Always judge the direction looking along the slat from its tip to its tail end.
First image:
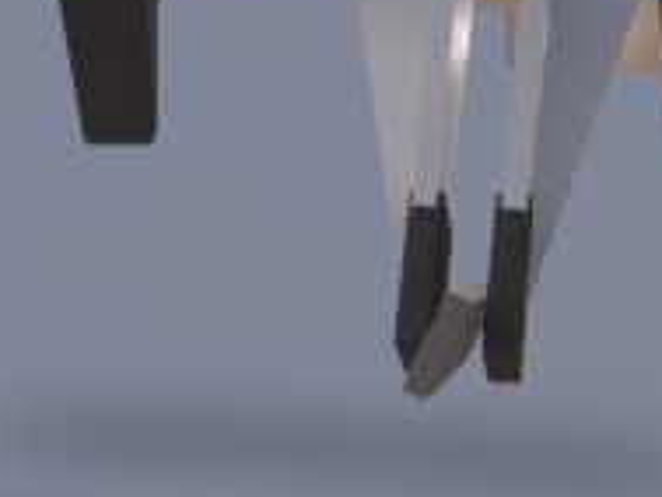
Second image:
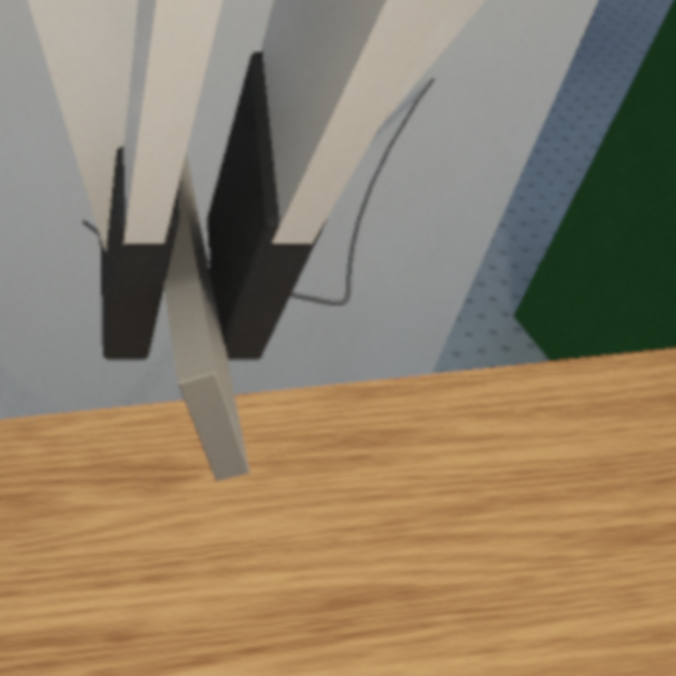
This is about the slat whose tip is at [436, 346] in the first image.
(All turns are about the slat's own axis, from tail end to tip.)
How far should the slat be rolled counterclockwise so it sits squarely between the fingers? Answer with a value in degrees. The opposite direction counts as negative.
+22
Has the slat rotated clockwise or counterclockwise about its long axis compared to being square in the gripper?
Clockwise
